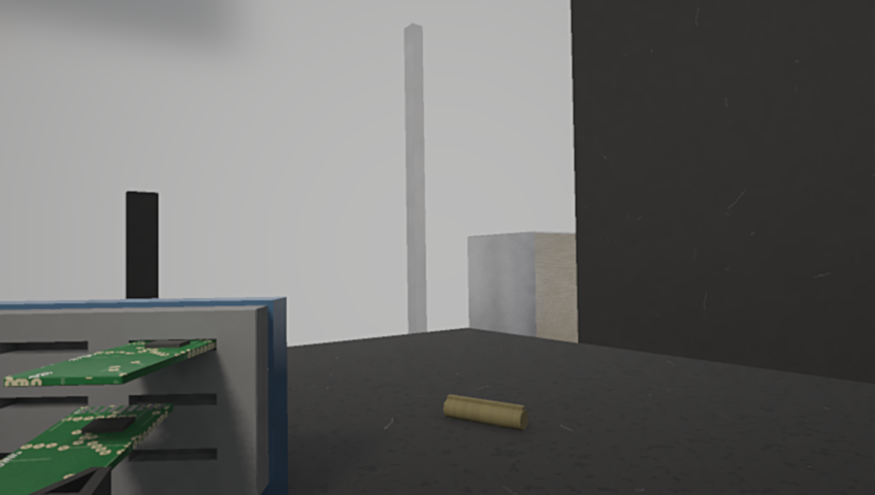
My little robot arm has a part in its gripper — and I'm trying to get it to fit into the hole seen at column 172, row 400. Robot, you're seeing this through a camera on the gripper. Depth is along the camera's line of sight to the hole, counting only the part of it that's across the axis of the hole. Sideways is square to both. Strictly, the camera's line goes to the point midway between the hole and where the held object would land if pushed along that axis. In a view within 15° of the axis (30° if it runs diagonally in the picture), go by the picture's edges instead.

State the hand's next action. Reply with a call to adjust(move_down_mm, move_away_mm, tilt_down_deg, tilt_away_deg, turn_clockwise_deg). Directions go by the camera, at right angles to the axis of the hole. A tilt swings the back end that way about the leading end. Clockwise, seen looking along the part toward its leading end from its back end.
adjust(3.2, -5.2, -7, 1, 0)

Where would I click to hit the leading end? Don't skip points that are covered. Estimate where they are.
[127, 408]

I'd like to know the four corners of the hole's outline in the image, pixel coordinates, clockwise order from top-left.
[128, 394], [216, 393], [216, 405], [128, 407]

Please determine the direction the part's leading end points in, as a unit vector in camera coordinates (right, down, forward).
[-0.10, -0.08, 0.99]

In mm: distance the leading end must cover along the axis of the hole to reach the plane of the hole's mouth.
9 mm

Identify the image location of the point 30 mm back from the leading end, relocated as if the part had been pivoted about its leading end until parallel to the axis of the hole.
[33, 454]

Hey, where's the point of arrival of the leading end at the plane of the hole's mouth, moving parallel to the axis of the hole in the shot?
[147, 398]

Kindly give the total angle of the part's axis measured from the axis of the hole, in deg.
8°
